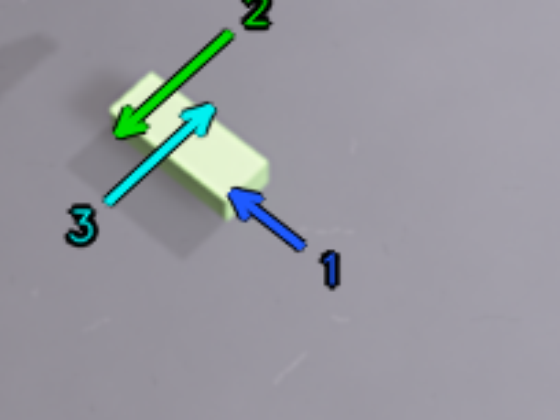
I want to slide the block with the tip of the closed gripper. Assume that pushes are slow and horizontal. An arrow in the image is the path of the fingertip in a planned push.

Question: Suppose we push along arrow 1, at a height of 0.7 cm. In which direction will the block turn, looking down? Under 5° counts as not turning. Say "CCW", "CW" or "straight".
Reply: straight
